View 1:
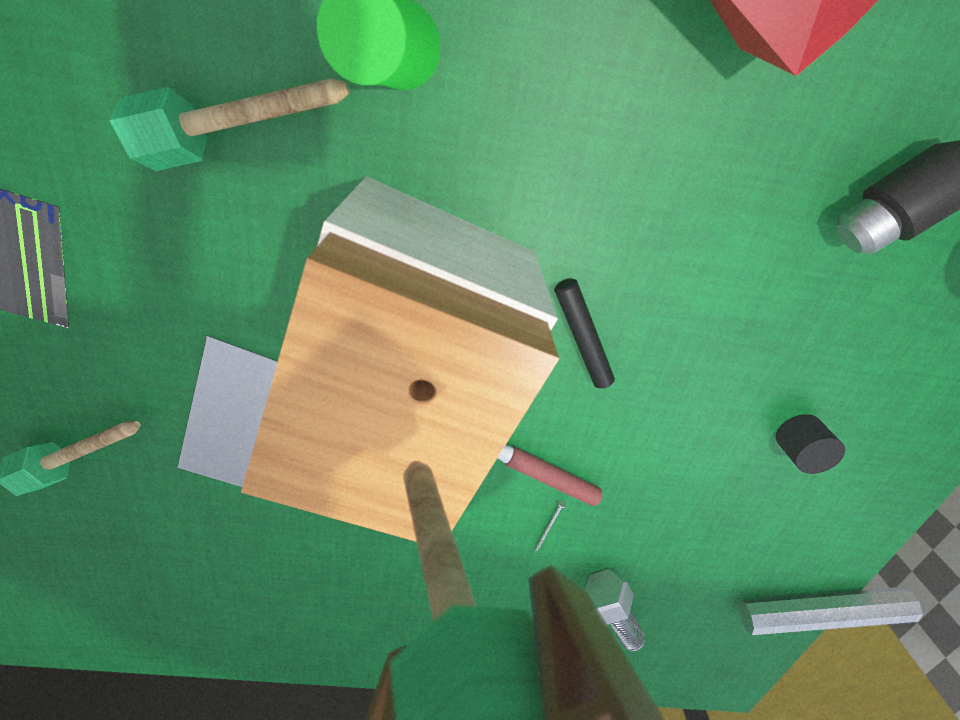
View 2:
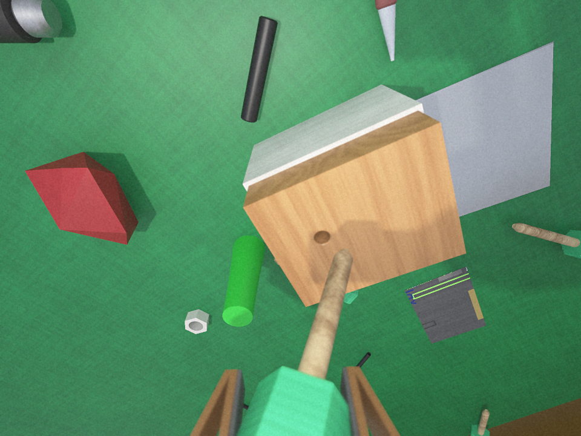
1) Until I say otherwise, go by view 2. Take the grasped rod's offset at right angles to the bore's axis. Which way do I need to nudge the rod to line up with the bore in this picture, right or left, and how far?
Left, 7.8 mm
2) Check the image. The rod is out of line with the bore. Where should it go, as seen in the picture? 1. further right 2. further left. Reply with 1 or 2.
2
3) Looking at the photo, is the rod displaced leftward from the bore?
No
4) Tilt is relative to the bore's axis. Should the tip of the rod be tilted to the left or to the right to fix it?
The tip should be tilted to the left.
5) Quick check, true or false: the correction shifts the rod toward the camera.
False
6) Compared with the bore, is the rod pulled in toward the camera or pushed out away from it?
Pulled in
